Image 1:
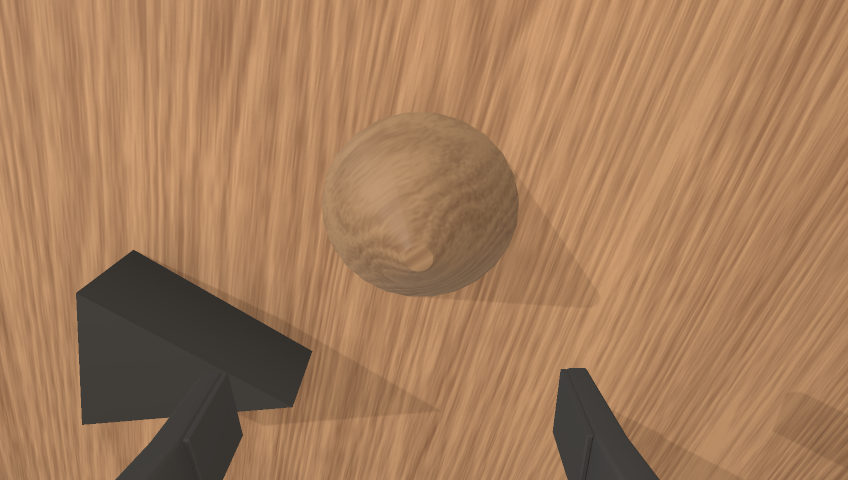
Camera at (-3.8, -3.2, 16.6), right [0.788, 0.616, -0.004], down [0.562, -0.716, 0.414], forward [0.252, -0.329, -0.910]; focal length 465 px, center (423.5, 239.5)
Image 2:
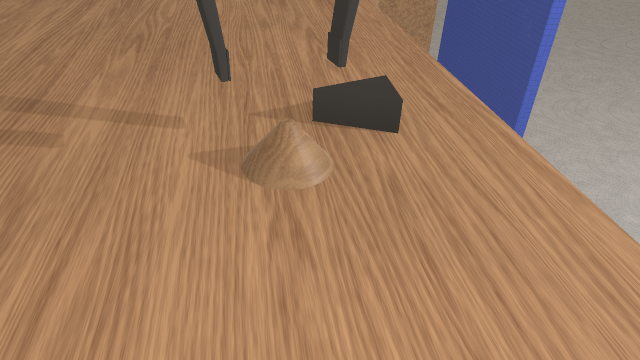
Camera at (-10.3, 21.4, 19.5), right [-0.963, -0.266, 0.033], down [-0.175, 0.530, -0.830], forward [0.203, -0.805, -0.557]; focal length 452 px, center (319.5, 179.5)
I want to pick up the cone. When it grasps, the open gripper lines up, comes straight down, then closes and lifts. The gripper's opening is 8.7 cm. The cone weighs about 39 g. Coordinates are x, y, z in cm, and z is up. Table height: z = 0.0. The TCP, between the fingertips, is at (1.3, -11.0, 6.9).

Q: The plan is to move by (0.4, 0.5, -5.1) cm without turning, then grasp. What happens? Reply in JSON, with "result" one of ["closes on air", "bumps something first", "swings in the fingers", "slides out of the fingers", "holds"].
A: {"result": "slides out of the fingers"}

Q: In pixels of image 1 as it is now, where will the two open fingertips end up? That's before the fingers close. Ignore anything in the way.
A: (302, 299) and (538, 296)

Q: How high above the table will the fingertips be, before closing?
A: 1.8 cm

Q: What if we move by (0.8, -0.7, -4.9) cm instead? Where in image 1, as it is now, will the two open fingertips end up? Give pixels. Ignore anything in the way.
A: (294, 330) and (524, 327)

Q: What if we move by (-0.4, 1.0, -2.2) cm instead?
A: (268, 327) and (553, 323)

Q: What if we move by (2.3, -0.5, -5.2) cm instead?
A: (332, 340) and (555, 337)

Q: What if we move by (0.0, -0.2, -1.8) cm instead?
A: (255, 364) and (536, 361)
